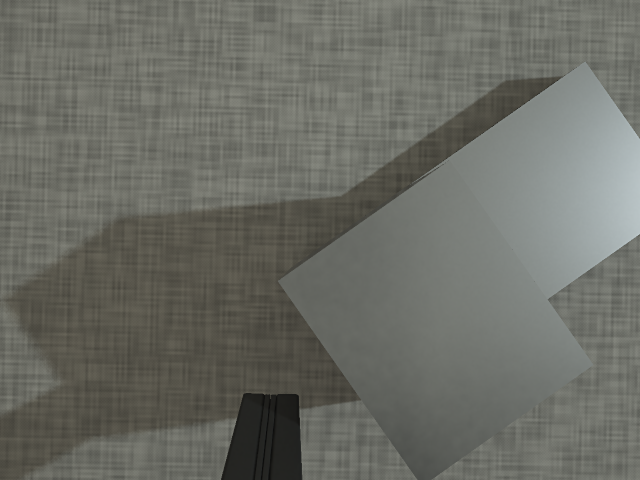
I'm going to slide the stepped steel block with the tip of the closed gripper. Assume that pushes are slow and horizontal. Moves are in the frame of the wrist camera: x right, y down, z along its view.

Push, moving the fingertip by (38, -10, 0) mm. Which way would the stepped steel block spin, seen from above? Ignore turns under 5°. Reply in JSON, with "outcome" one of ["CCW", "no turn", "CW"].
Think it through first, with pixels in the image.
The push goes from (271, 410) to (428, 367).
In the image, it goes mostly right.
The center of mass is at (445, 274). Projected to the push's height, it's at (459, 277).
The push's line passes below the center of mass.
Pushing right, below the center of mass, turns it counterclockwise.
Answer: {"outcome": "CCW"}

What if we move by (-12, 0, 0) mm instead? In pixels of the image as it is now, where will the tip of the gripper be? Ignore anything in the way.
(222, 410)

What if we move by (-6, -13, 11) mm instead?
(252, 345)

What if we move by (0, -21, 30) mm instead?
(281, 305)
